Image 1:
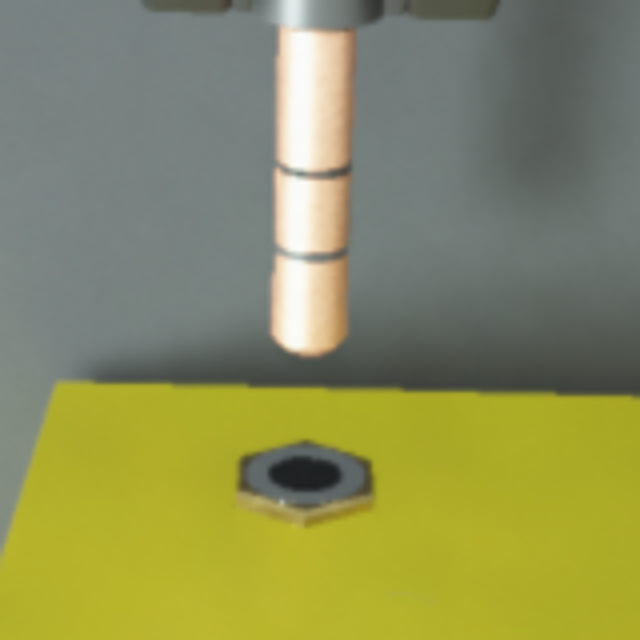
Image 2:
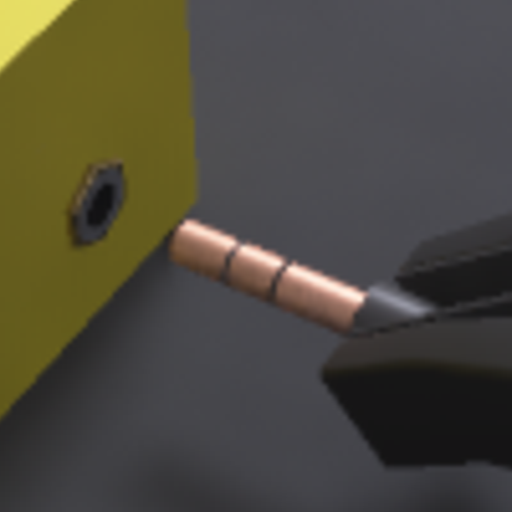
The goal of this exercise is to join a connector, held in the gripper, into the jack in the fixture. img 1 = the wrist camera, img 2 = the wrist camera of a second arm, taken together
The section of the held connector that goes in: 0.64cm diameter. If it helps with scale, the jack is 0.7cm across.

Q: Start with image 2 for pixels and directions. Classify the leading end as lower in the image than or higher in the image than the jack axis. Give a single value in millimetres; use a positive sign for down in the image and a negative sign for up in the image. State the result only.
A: 0
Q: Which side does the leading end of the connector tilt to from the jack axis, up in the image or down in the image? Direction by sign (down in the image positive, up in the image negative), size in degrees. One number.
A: 0
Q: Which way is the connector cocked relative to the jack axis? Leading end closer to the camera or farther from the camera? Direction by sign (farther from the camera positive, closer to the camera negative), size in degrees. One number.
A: 0
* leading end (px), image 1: (309, 343)
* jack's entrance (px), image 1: (305, 474)
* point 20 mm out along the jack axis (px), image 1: (310, 273)
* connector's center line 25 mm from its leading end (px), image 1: (316, 71)
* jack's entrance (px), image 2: (101, 205)
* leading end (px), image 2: (178, 240)
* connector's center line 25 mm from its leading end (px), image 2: (335, 306)
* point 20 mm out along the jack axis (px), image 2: (220, 256)
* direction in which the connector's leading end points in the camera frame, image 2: [-0.83, -0.31, 0.46]
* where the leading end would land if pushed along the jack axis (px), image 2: (101, 207)
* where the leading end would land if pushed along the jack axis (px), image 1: (306, 472)
